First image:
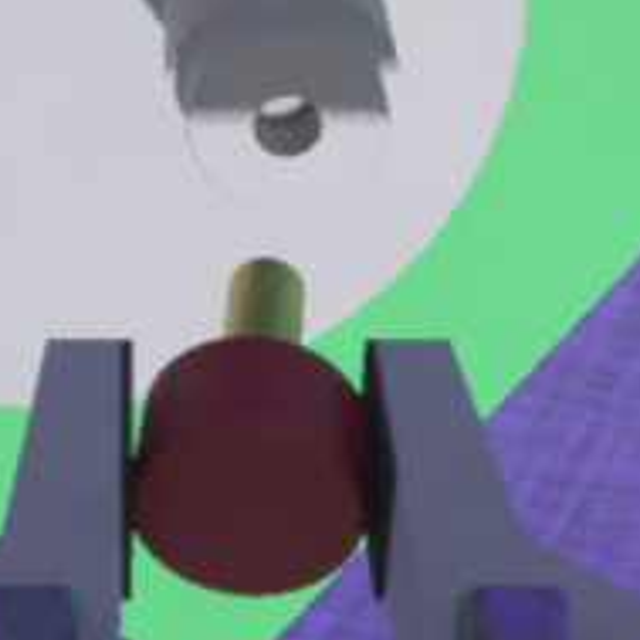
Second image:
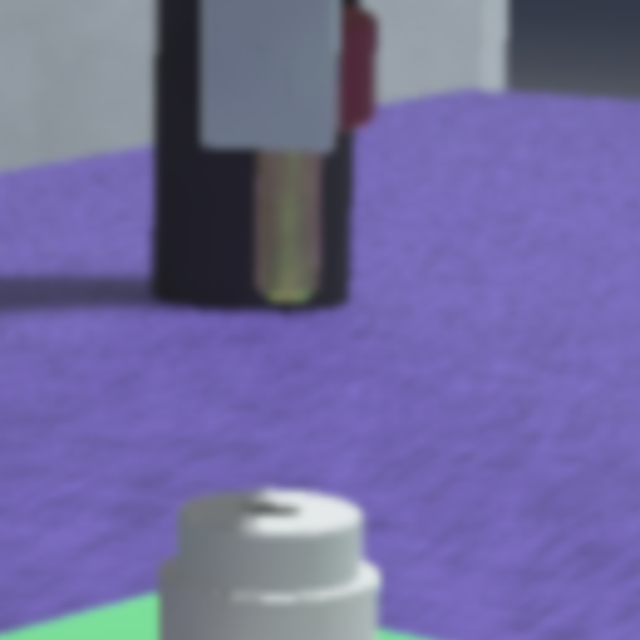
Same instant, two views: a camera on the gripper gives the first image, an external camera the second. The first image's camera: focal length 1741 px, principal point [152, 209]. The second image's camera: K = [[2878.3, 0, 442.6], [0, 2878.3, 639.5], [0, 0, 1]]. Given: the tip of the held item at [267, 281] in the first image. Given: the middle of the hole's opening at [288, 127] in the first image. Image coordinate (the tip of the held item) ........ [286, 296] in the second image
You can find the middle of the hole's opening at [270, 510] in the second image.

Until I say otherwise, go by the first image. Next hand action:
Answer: Tilt the held item's tail end 6° to the right, pivoting on its tip. Move the held item 0.35 cm to the right and 0.11 cm nearer to the camera. Then slide it straight in.
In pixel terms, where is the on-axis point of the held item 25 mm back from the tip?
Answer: [249, 472]
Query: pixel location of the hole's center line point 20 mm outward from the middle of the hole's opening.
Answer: [302, 240]
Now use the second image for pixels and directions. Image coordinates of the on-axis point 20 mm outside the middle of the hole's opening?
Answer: [274, 328]
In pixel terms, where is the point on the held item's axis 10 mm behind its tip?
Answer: [288, 203]
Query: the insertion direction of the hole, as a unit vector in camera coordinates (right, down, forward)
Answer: [-0.04, 0.96, 0.27]
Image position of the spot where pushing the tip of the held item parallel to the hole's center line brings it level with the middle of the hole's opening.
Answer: [280, 517]
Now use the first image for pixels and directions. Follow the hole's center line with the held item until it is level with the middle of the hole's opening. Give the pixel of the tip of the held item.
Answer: [253, 140]
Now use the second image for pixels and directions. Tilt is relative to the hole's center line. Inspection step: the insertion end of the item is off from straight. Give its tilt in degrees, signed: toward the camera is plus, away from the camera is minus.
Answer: -6°
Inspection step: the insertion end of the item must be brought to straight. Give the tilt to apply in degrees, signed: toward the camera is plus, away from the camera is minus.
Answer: 6°
